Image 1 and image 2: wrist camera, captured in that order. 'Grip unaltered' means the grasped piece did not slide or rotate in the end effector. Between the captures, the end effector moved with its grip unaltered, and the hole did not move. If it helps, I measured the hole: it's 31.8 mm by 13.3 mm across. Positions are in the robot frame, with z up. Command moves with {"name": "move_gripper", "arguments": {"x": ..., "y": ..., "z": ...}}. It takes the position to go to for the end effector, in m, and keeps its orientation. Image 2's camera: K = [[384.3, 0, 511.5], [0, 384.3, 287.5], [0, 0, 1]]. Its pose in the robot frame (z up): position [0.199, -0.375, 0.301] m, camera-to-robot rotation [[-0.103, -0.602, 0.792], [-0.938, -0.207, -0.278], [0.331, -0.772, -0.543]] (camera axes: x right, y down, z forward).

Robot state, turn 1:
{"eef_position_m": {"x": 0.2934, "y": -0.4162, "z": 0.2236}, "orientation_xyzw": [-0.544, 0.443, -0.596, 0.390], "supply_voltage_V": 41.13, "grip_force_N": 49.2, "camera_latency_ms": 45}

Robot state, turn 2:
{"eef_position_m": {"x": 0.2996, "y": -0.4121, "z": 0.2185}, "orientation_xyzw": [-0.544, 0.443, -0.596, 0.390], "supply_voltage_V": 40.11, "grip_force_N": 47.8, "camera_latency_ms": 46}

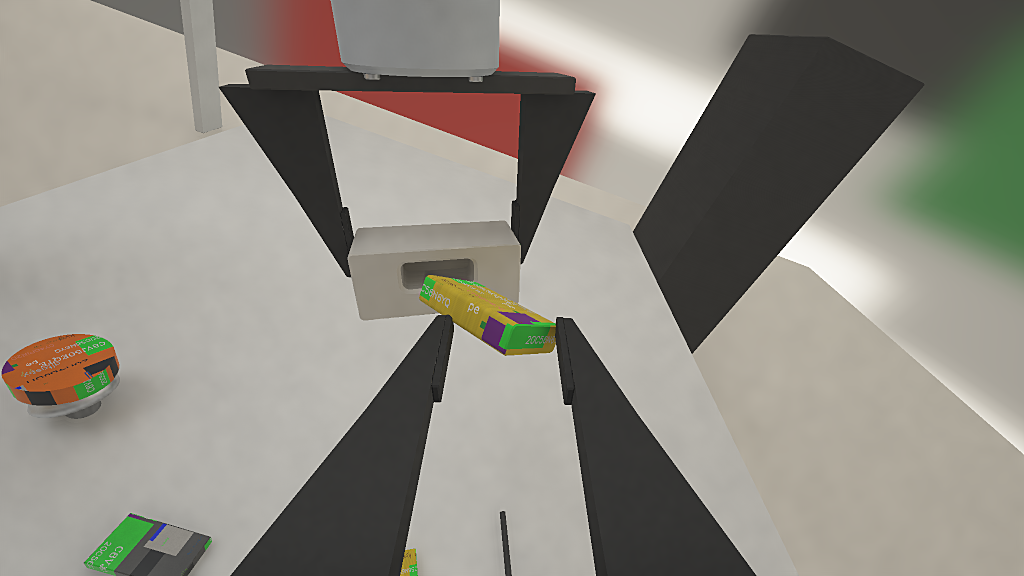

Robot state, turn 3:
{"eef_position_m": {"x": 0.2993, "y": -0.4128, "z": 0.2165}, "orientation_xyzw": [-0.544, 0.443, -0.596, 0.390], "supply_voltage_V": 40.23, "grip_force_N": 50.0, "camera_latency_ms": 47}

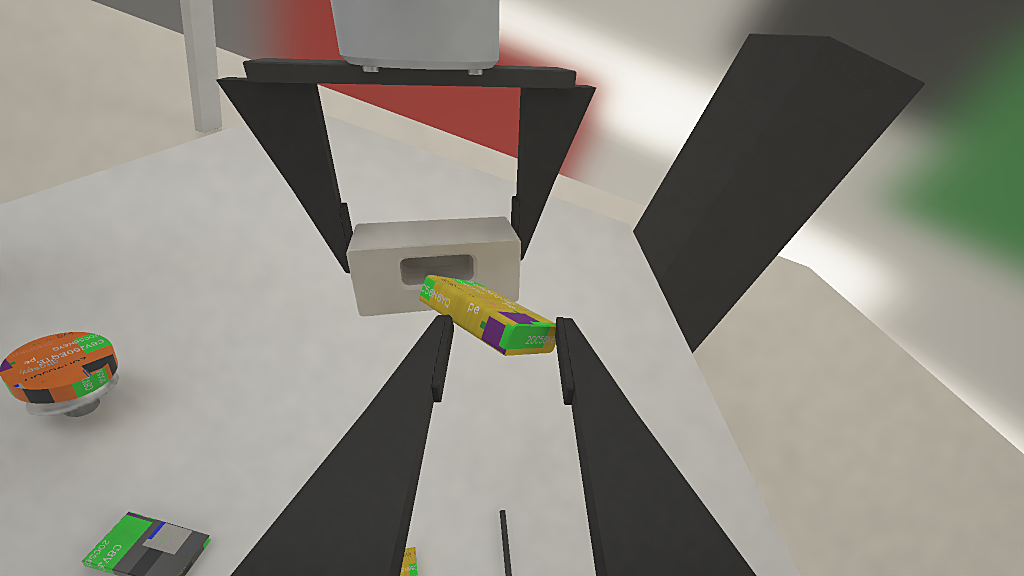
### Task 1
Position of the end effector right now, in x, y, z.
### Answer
{"x": 0.2993, "y": -0.4128, "z": 0.2165}
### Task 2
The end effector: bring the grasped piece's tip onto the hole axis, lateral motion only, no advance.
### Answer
{"name": "move_gripper", "arguments": {"x": 0.2989, "y": -0.4091, "z": 0.2153}}
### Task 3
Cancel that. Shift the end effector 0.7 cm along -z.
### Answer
{"name": "move_gripper", "arguments": {"x": 0.2993, "y": -0.4128, "z": 0.2095}}
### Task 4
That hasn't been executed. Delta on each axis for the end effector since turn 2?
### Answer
{"x": -0.0003, "y": -0.0007, "z": -0.0020}
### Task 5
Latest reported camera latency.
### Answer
47 ms
